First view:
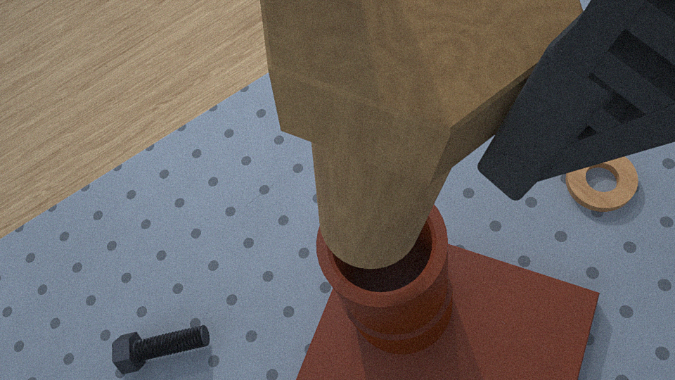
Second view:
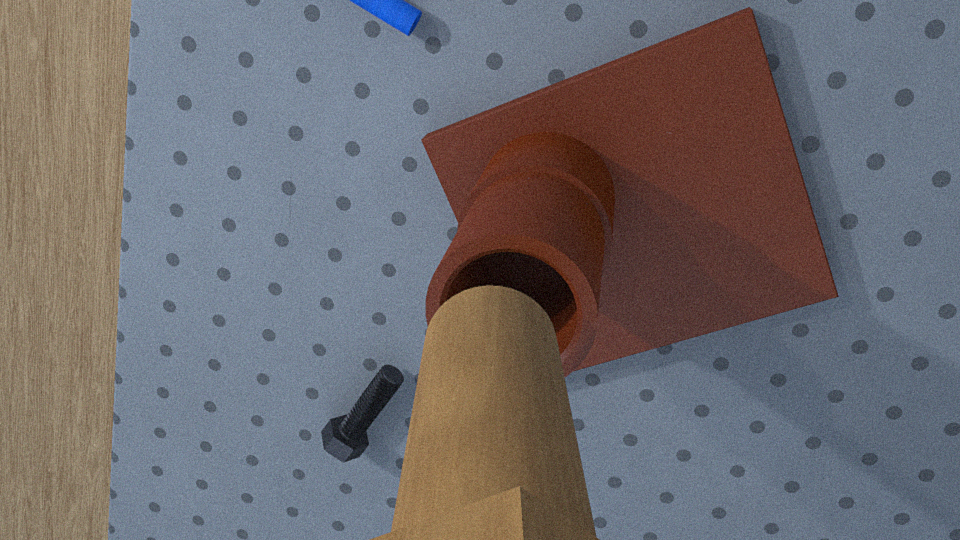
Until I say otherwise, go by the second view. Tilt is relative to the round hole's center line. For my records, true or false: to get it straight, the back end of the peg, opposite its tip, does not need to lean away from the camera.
False

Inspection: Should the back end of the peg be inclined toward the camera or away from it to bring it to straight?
The back end should be inclined 7° away from the camera.

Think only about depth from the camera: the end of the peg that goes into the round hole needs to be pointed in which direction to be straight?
Toward the camera

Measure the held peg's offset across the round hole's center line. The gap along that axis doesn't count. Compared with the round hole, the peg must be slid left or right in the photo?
Right

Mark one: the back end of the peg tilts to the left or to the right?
right

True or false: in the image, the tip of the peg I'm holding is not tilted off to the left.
False
